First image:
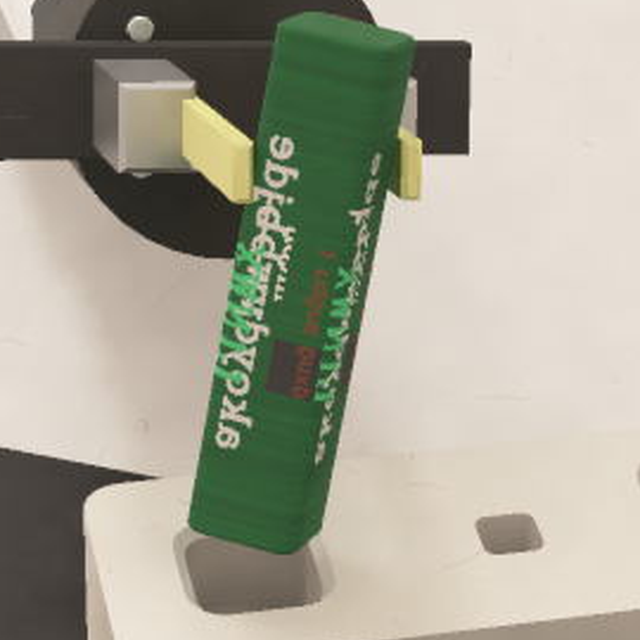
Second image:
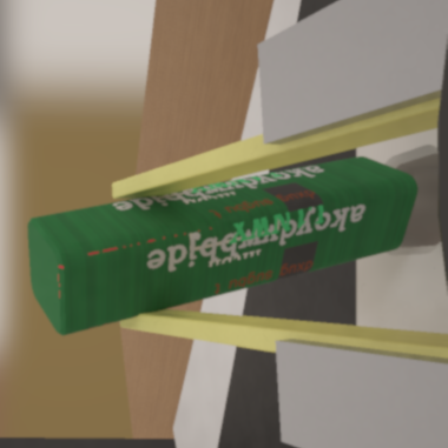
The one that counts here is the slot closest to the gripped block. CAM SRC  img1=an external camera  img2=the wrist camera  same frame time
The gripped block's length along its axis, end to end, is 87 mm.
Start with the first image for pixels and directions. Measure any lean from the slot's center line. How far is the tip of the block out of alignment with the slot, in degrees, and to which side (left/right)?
9.3 degrees, left
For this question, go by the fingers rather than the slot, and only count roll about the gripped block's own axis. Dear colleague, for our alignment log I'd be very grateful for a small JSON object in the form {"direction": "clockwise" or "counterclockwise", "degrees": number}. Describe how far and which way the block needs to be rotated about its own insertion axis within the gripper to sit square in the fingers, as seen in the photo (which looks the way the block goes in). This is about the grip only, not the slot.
{"direction": "counterclockwise", "degrees": 29.5}
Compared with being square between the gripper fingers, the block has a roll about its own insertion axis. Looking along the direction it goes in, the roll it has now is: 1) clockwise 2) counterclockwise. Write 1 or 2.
1
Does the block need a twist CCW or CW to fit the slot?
It needs a 30.9° twist CCW.
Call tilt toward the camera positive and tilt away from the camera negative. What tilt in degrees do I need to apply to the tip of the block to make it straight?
-19.0°
